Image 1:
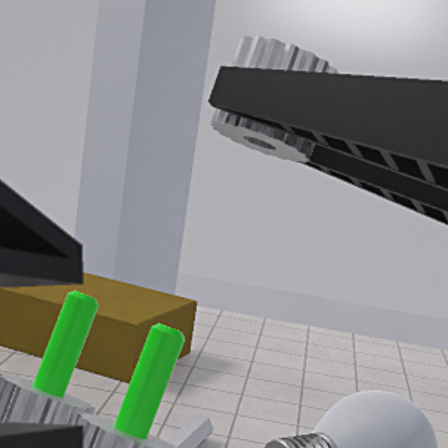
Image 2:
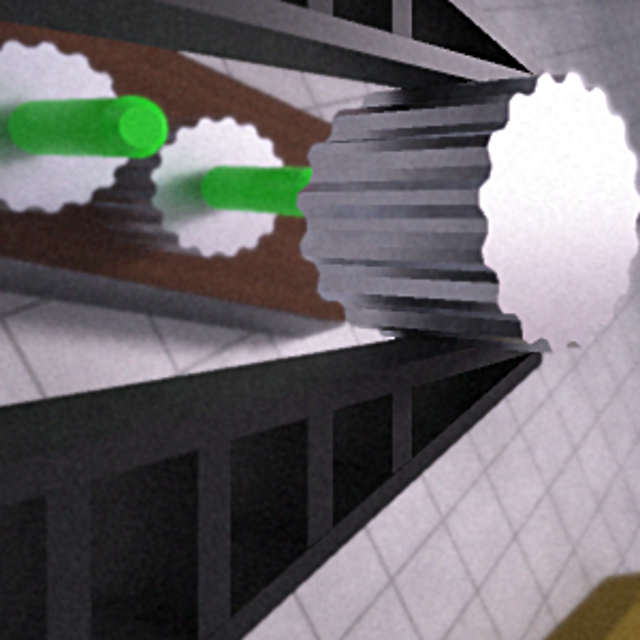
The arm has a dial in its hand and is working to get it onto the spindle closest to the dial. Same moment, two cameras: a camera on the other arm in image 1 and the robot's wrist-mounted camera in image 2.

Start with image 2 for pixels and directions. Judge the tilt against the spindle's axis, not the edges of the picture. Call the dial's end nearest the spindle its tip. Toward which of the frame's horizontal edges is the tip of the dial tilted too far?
Toward the bottom edge
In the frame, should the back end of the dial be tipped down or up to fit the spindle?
down
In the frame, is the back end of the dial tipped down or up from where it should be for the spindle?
up
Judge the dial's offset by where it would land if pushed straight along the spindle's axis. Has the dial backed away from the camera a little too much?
No
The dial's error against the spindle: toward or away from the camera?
Toward
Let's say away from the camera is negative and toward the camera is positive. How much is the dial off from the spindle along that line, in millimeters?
+1 mm
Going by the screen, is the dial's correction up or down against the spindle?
The correction is up on the screen.
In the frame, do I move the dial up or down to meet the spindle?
up
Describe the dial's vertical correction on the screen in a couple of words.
Move it up
